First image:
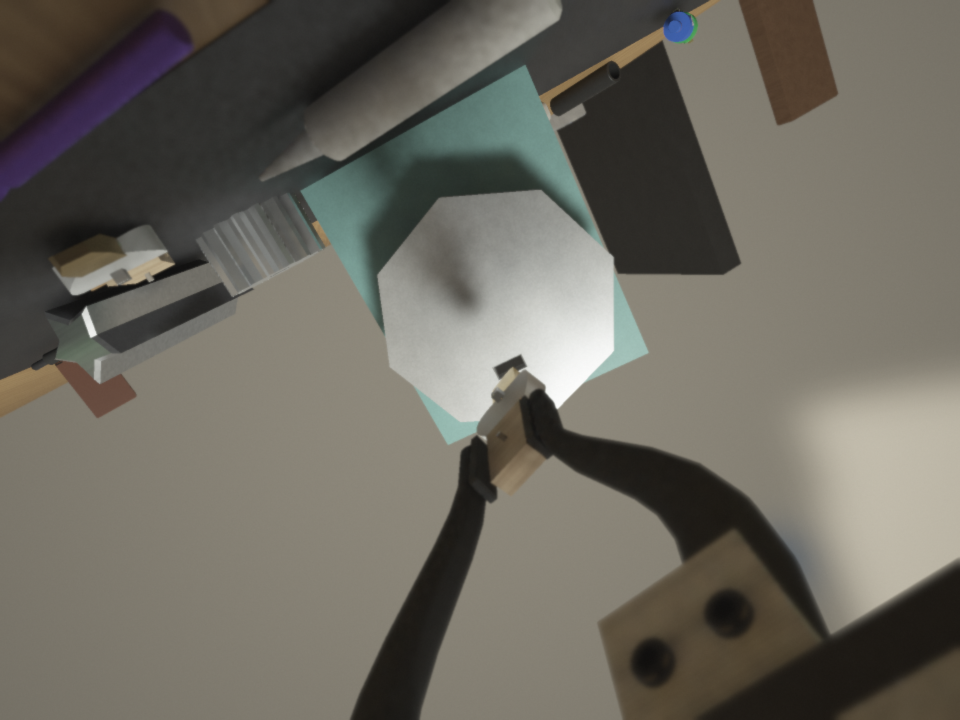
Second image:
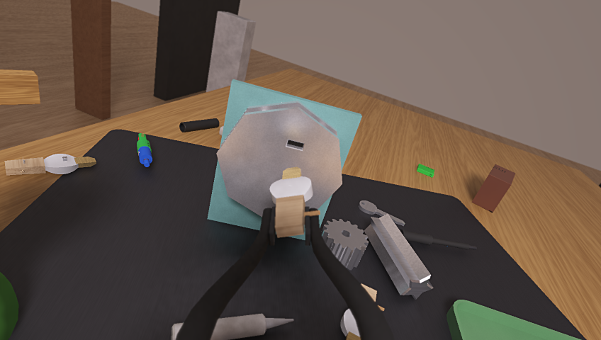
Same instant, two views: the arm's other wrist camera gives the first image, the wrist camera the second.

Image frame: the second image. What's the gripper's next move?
Turn the held item 24° clockwise, as seen from its tail end. Shift the held item 1 mm right and 5 mm closer to the camera. Then push it straight in.

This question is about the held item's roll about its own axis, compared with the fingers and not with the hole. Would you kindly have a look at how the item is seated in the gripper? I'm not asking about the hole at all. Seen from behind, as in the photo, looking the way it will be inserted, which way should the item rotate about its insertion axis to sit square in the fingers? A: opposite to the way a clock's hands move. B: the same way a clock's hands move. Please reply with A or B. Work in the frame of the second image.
B

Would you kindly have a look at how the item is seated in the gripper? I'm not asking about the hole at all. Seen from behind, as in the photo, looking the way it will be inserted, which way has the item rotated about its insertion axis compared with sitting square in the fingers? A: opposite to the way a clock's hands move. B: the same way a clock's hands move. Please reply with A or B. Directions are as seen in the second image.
A

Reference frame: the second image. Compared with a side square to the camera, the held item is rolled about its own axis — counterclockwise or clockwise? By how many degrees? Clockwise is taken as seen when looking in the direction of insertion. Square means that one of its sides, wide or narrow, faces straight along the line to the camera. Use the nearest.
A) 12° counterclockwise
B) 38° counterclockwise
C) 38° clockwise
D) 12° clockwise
A
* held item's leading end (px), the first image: (506, 378)
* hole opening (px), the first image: (509, 366)
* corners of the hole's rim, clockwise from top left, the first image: (493, 367), (520, 355), (526, 366), (499, 378)
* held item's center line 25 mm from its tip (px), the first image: (510, 408)
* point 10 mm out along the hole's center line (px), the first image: (511, 376)
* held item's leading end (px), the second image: (292, 169)
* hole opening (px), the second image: (295, 145)
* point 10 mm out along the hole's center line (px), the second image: (295, 151)
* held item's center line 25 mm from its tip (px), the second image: (291, 190)
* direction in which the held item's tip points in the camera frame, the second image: [0.00, -0.47, 0.88]
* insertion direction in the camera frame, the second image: [0.00, -0.47, 0.88]
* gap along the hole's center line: 25 mm
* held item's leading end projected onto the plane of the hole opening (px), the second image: (293, 151)
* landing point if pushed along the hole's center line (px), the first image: (503, 354)

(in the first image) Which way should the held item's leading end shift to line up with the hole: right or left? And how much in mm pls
2 mm right

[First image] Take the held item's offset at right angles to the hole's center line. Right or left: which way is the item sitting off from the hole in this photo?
left
